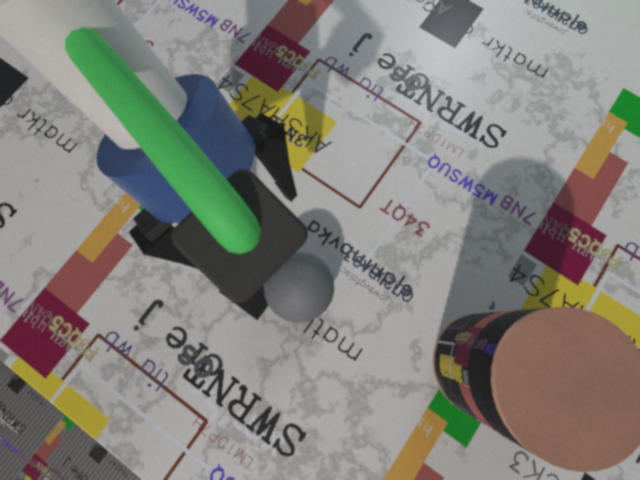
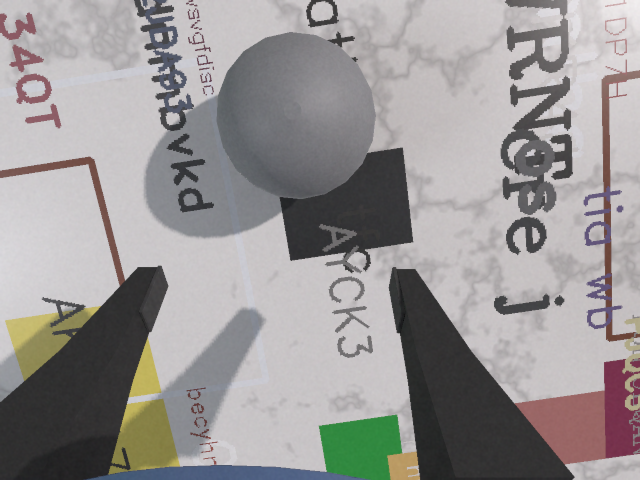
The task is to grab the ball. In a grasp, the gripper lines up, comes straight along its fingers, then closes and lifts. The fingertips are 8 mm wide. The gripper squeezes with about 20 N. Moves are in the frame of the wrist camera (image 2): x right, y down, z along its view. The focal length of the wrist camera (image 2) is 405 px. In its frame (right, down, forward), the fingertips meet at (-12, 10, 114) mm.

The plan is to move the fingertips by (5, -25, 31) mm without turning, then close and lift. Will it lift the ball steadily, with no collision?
No.
